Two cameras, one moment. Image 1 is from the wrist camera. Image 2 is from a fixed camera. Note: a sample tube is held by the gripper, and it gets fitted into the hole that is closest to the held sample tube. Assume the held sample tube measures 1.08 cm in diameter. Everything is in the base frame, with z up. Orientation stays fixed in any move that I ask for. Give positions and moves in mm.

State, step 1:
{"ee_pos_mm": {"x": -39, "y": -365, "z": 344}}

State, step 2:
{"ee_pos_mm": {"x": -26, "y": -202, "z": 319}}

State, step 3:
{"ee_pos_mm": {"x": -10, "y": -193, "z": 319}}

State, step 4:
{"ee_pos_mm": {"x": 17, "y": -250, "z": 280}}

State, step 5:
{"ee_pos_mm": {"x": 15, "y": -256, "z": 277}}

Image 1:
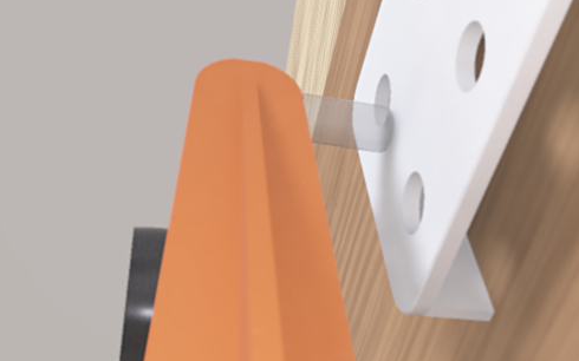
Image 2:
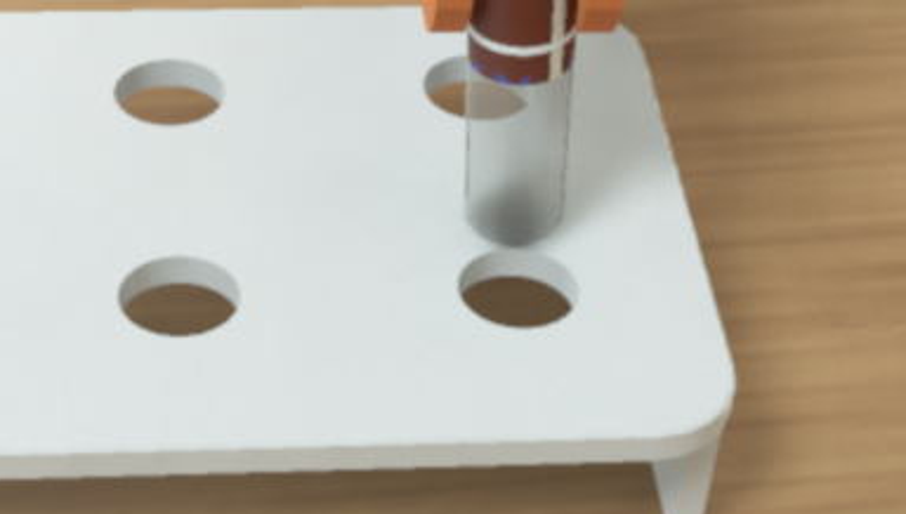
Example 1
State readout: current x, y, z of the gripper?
{"x": 15, "y": -256, "z": 277}
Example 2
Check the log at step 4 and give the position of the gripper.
{"x": 17, "y": -250, "z": 280}
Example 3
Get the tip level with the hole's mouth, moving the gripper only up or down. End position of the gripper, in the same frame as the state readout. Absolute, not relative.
{"x": 15, "y": -256, "z": 276}
